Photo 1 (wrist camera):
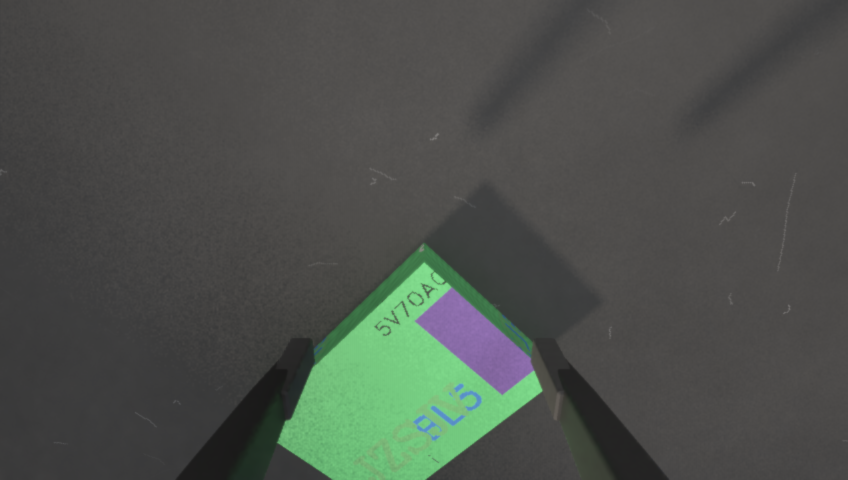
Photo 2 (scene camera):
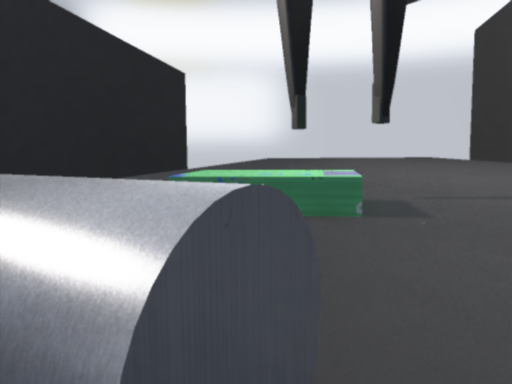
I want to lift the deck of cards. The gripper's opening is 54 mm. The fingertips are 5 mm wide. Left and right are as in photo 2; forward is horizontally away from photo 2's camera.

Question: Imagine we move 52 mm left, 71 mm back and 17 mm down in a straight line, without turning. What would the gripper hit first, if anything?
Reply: Nothing
